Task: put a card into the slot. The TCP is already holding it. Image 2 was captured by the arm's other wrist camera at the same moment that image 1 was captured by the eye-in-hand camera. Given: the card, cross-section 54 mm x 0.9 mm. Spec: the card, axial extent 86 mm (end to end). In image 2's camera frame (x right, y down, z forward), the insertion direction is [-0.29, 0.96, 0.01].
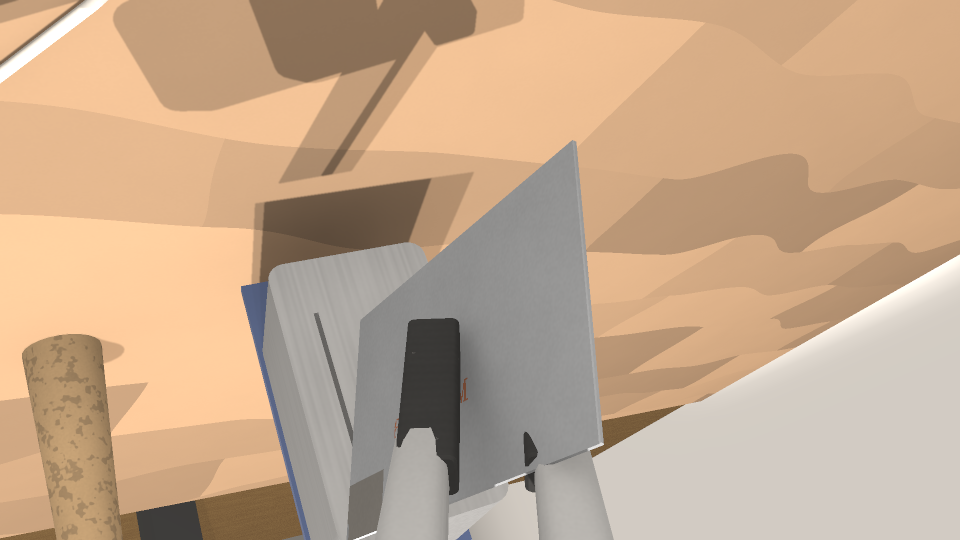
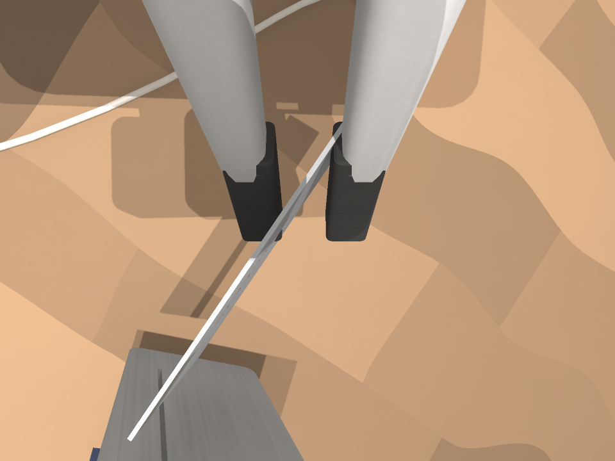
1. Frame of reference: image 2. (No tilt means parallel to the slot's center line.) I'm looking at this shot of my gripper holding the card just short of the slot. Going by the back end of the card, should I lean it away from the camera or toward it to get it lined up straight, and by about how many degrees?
Away from the camera, 4°
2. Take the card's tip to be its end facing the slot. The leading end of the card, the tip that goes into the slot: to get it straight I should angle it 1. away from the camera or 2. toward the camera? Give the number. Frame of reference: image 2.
2
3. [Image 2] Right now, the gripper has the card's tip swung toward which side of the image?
Left
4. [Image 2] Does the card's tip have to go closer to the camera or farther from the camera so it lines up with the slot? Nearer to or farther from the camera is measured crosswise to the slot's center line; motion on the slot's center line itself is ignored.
Farther
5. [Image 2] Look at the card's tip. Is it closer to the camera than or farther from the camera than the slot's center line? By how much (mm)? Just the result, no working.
Closer, 6.9 mm
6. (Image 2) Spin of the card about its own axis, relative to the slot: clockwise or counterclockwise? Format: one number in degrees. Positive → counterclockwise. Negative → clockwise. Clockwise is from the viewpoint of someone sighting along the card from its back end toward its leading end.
-19
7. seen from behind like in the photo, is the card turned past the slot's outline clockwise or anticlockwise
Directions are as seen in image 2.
clockwise
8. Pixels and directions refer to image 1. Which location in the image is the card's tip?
(355, 424)
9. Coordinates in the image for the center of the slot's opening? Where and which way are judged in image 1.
(343, 408)
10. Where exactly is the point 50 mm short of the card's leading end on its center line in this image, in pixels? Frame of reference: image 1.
(466, 353)
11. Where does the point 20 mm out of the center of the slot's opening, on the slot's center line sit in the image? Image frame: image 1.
(354, 378)
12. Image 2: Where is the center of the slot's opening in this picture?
(161, 408)
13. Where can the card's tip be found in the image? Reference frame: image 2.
(171, 388)
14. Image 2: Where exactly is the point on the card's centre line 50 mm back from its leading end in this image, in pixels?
(287, 218)
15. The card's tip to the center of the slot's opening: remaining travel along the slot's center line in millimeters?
8.3 mm
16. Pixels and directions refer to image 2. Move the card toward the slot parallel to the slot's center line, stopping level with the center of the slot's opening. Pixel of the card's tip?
(161, 421)
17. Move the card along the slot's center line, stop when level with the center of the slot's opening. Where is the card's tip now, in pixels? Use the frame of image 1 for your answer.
(350, 435)
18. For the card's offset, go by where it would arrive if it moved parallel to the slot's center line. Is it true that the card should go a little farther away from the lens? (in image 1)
Yes
